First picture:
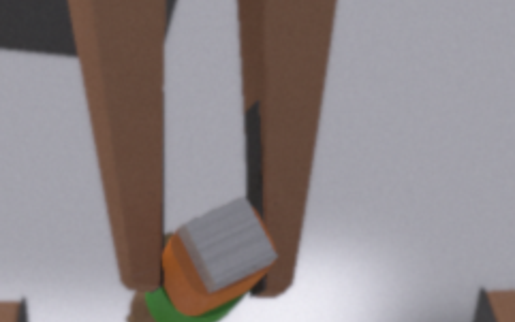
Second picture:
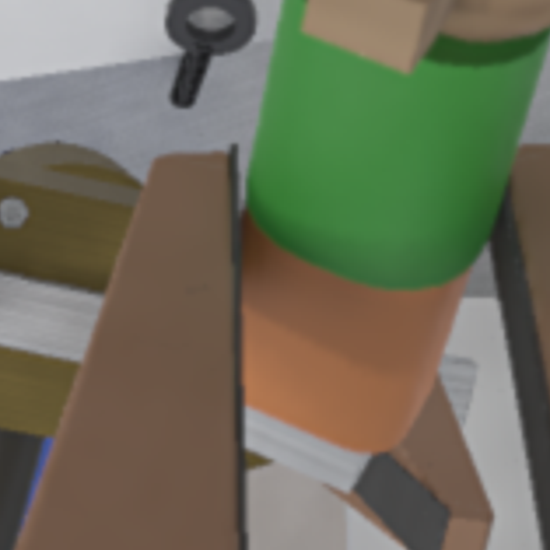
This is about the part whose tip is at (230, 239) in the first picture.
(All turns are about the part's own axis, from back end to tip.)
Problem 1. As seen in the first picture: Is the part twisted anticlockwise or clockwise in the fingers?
Anticlockwise
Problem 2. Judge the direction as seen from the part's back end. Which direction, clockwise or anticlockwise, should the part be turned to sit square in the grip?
Anticlockwise
